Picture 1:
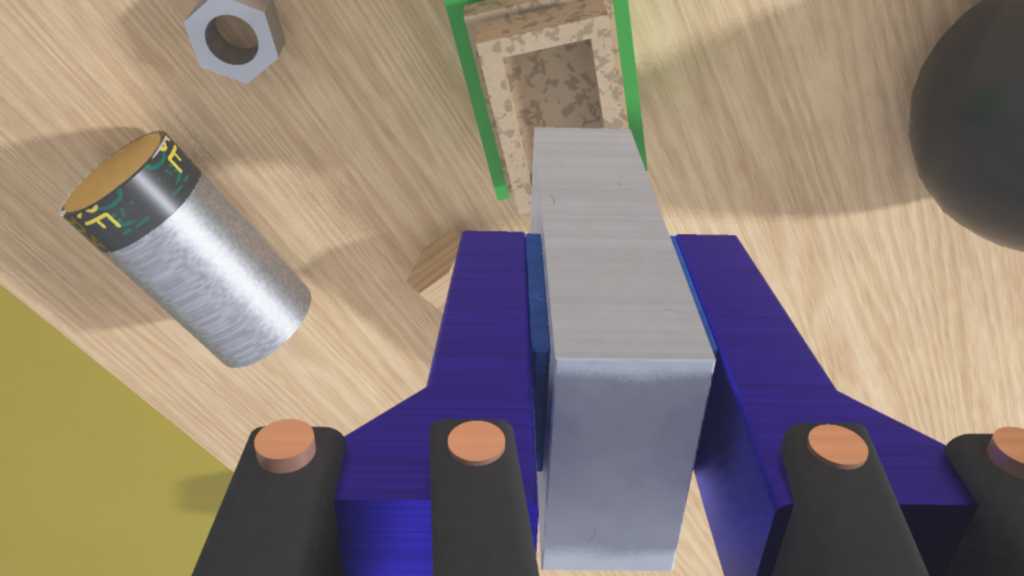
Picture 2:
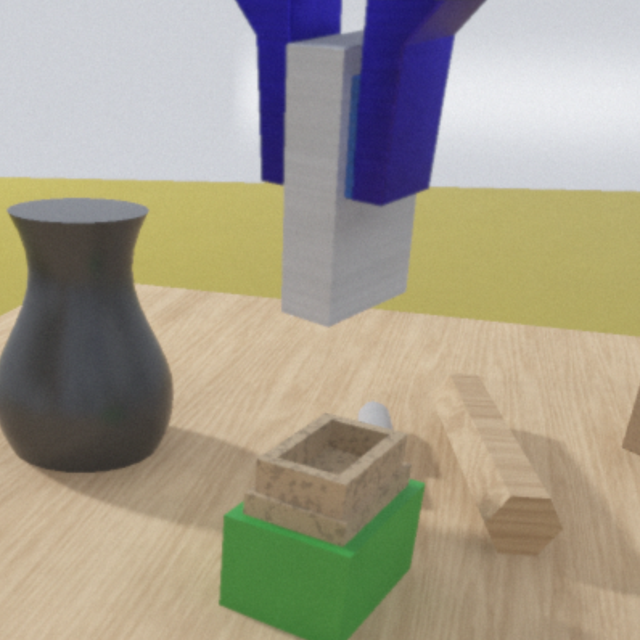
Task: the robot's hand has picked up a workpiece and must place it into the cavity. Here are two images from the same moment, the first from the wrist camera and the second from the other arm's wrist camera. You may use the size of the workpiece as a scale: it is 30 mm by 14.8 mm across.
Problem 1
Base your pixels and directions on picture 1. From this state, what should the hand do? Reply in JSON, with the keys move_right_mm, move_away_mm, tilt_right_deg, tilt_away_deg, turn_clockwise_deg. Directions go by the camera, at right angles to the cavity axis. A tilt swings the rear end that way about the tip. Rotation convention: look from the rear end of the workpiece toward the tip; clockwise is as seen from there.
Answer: {"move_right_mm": 0.1, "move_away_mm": 5.0, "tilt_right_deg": 0, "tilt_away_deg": 7, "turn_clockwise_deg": -13}
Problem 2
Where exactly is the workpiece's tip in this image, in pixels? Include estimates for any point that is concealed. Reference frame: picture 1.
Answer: x=575, y=214
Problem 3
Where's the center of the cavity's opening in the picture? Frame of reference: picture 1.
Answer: x=559, y=123
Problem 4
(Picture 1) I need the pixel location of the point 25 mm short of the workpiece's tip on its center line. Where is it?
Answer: x=589, y=298
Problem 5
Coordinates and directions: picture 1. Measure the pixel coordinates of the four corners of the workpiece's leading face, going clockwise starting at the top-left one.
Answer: x=534, y=126, x=630, y=128, x=612, y=291, x=527, y=290
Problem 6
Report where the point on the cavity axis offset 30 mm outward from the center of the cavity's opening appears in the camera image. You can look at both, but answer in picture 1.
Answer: x=574, y=203
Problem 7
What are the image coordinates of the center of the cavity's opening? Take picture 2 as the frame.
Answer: x=335, y=445
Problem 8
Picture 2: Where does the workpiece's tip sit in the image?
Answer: x=344, y=302
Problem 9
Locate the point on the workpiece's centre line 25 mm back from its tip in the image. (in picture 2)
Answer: x=351, y=198
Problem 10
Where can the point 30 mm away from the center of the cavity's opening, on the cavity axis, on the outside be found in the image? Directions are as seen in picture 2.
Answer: x=347, y=339
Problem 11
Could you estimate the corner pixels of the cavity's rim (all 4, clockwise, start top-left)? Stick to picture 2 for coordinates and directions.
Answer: x=276, y=457, x=331, y=419, x=389, y=434, x=338, y=475
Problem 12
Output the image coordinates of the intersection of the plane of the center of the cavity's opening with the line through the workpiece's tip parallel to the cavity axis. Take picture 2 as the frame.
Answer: x=327, y=451
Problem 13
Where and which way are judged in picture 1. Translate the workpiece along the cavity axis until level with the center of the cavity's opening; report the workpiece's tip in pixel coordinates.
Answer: x=555, y=101
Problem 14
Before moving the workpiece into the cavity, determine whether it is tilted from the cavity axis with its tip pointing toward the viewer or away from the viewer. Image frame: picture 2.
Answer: away
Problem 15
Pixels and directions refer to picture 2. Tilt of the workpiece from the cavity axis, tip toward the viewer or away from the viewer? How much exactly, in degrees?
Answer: away, 7°
